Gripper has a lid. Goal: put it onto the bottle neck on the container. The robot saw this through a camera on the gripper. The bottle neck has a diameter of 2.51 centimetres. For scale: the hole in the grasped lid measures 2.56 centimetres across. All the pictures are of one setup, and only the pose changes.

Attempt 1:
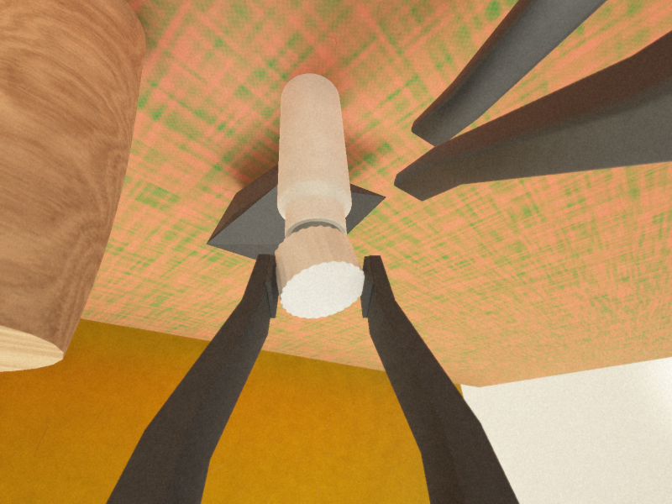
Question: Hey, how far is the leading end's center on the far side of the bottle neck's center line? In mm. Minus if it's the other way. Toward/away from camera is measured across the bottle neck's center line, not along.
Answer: 1.6
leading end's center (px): [313, 256]
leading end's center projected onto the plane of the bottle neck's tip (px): [312, 238]

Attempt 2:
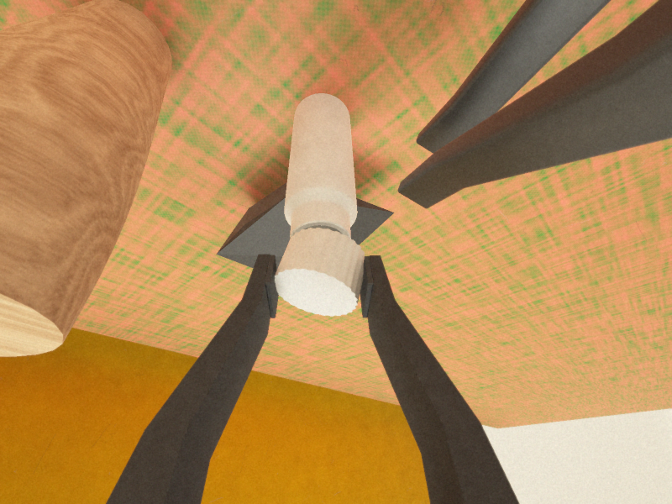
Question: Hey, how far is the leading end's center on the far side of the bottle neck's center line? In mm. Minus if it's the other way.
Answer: -1.0
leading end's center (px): [327, 255]
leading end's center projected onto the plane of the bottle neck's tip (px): [327, 240]

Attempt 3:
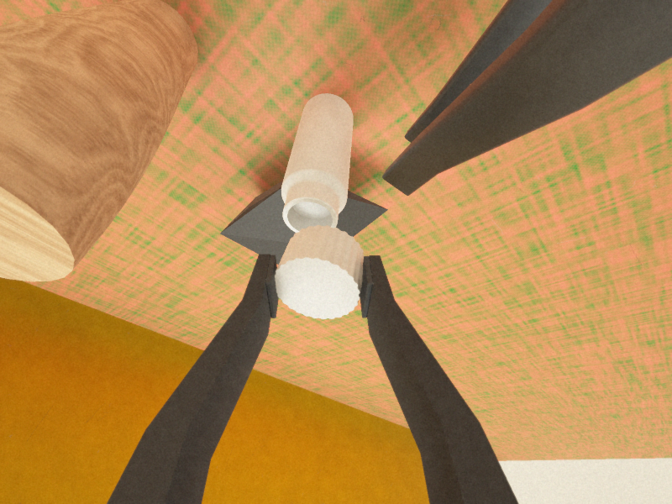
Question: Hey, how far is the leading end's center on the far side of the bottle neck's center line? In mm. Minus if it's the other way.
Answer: -3.7
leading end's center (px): [325, 257]
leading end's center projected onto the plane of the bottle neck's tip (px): [330, 216]

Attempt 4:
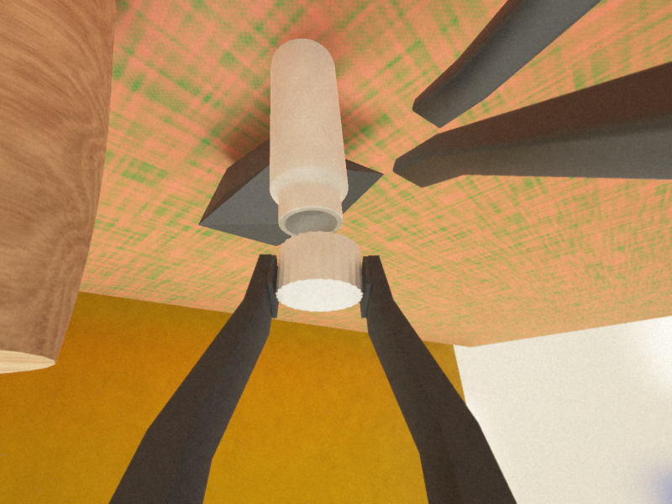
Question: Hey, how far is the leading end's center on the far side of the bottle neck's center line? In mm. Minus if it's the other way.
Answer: 4.8
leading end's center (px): [320, 253]
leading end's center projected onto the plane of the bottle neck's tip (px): [318, 230]

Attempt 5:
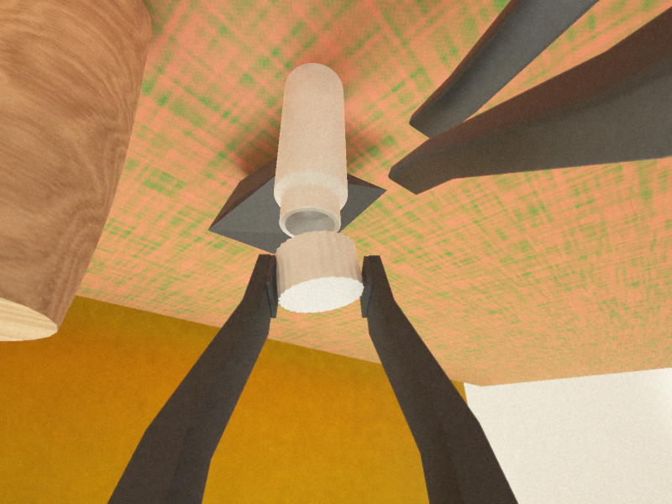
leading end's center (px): [315, 253]
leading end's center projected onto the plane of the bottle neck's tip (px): [316, 226]

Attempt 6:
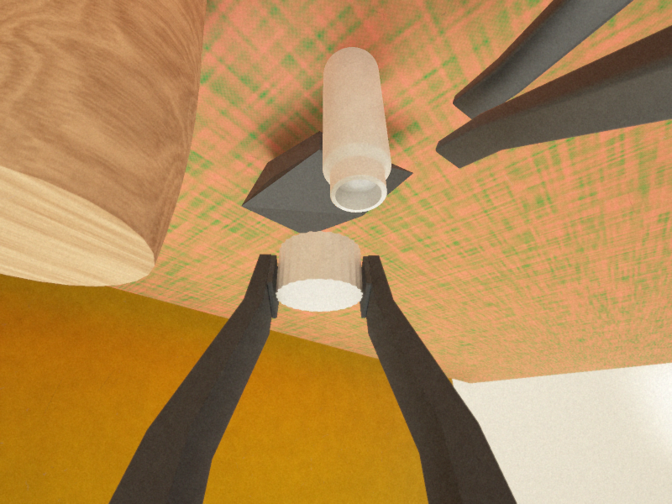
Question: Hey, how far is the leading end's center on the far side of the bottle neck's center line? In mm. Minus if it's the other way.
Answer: -1.5
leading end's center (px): [320, 253]
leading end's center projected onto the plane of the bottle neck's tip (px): [320, 194]

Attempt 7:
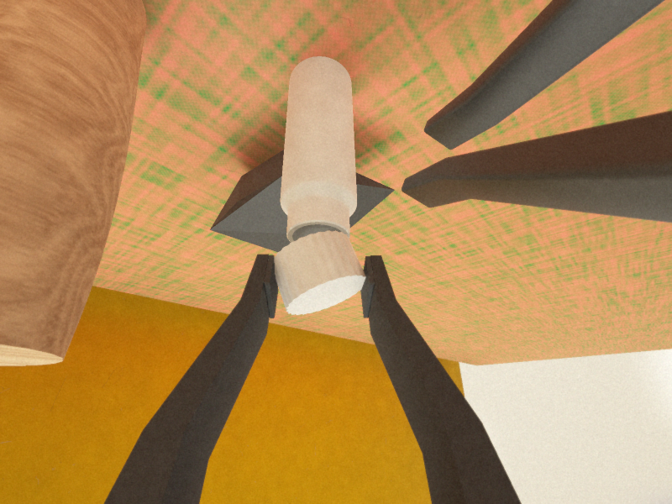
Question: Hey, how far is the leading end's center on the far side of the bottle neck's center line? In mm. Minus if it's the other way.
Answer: 0.6
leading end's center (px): [311, 254]
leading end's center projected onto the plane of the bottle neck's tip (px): [311, 238]

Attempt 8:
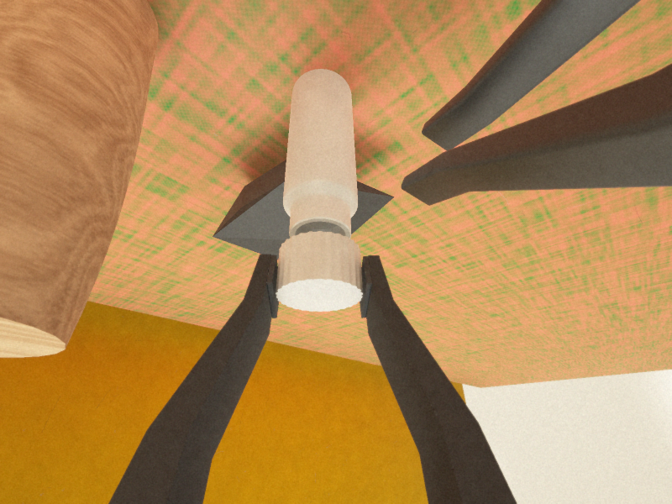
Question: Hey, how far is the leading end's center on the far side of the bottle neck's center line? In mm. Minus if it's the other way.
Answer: 0.0
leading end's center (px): [320, 253]
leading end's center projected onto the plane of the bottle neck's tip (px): [320, 236]
